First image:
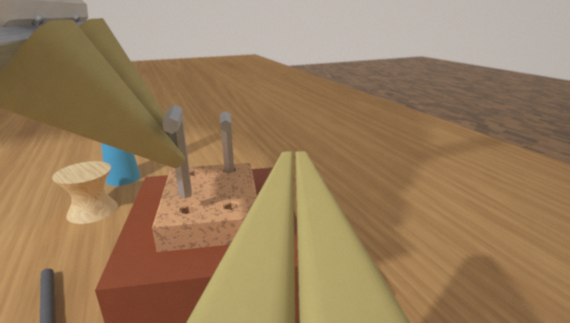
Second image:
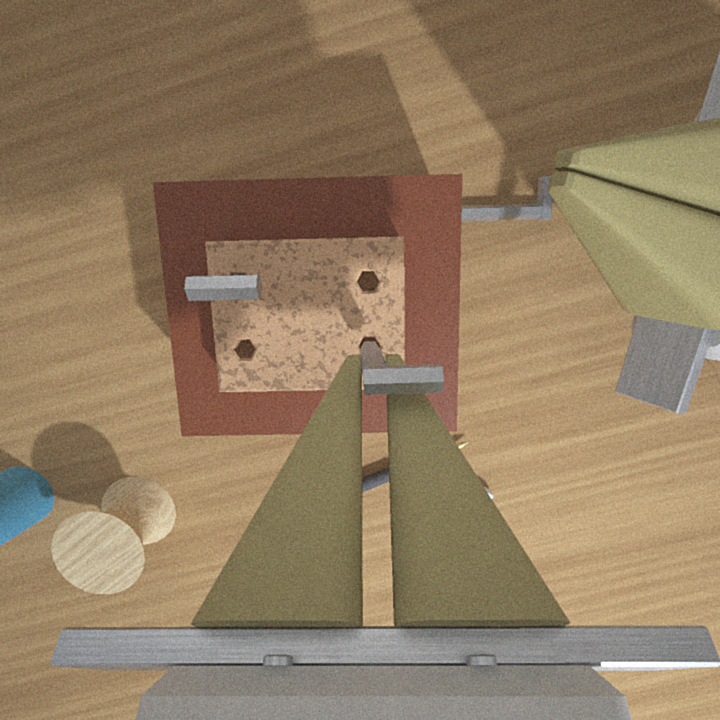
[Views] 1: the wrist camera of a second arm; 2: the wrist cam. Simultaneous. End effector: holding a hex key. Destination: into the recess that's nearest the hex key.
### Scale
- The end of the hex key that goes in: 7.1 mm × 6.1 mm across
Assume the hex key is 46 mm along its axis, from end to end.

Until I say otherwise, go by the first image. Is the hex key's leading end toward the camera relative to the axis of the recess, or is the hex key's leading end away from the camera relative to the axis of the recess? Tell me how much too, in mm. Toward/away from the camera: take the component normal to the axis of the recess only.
0.1 mm toward
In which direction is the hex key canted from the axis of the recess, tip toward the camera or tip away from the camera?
Away
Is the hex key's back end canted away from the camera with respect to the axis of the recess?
No
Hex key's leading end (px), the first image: [185, 195]
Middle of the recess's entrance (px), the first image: [187, 209]
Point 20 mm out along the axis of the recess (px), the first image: [182, 174]
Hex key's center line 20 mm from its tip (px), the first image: [180, 159]
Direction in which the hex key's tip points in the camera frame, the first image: [-0.01, 0.90, 0.44]
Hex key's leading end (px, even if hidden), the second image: [369, 350]
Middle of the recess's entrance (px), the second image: [369, 346]
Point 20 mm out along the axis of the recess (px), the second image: [369, 357]
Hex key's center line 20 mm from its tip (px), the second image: [373, 362]
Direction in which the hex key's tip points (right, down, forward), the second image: [-0.03, -0.20, 0.98]
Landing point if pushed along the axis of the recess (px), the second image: [369, 346]
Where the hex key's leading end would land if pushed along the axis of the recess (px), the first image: [187, 209]
